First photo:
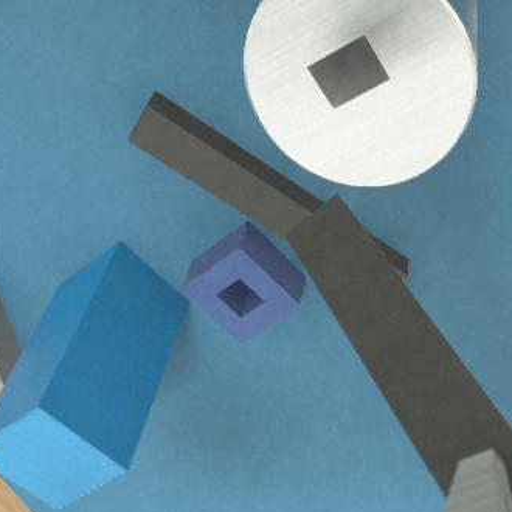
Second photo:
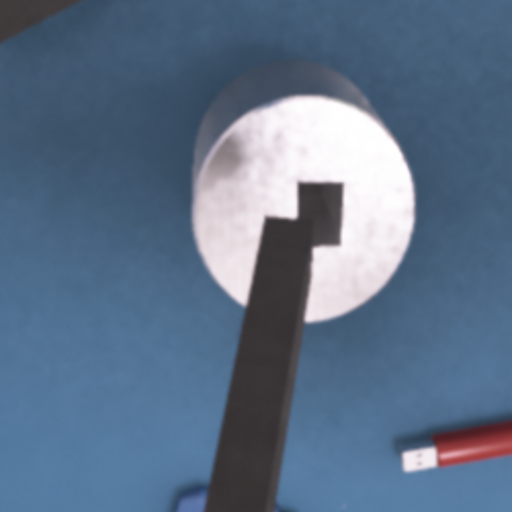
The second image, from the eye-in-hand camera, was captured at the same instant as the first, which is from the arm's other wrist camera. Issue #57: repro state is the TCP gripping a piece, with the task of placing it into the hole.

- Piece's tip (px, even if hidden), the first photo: (322, 228)
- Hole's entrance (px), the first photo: (348, 73)
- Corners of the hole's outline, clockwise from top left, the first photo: (306, 67), (364, 34), (390, 79), (333, 109)
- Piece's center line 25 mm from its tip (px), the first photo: (364, 289)
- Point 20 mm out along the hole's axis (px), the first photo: (339, 111)
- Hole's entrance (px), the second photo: (319, 215)
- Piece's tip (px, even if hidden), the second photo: (289, 243)
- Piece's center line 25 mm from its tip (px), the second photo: (272, 335)
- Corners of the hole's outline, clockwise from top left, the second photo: (297, 181), (344, 181), (341, 246), (295, 247)
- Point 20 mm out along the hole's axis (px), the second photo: (328, 241)
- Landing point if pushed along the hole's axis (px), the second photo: (275, 180)
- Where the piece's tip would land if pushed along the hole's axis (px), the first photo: (344, 128)
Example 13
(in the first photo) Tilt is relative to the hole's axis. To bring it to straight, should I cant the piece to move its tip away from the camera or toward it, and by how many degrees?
Tip toward the camera, 9°
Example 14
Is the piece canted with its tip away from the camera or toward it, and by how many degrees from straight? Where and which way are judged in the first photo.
Tip away from the camera, 9°
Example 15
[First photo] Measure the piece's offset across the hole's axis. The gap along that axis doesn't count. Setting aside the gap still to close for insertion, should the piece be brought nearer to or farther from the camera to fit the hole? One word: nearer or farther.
nearer
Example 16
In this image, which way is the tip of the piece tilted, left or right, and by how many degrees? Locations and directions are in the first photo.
Left, 25 degrees
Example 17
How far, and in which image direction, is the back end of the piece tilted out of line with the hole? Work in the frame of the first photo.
25° to the right
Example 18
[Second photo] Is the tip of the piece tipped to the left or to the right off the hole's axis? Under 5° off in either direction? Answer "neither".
Right
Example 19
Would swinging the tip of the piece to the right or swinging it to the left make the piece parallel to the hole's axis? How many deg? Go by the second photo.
Left, 18°
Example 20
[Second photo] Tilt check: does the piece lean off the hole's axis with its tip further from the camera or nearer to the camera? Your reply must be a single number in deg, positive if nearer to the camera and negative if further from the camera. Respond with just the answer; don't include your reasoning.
20
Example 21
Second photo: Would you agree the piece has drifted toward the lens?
Yes
